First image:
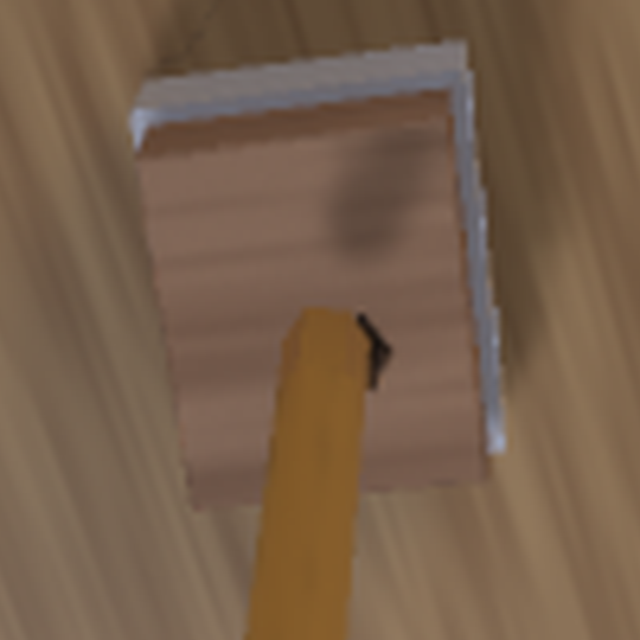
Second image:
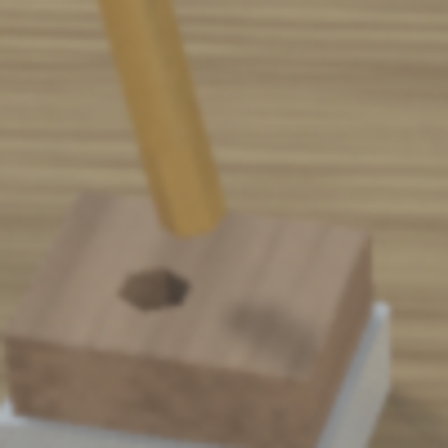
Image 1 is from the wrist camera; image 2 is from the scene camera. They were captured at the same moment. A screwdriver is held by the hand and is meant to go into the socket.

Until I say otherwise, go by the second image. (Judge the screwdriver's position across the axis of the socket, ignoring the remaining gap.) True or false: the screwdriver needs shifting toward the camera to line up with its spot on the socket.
False
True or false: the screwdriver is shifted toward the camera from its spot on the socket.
True
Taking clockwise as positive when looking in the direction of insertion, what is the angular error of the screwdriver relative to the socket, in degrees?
9°
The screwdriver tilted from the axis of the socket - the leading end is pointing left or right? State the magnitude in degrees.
right, 10°
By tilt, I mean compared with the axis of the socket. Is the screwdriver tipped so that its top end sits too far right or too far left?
left
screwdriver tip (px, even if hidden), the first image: [326, 338]
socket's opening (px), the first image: [345, 355]
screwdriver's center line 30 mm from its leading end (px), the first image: [304, 551]
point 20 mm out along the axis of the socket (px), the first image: [332, 440]
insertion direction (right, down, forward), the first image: [0.10, -0.43, 0.90]
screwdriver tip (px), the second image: [194, 222]
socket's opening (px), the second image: [155, 288]
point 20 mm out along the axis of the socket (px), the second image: [144, 123]
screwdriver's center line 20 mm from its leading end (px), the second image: [147, 48]
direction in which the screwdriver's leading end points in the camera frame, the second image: [0.20, 0.72, 0.67]
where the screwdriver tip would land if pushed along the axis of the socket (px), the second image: [198, 291]
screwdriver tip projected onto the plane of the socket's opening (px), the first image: [332, 305]
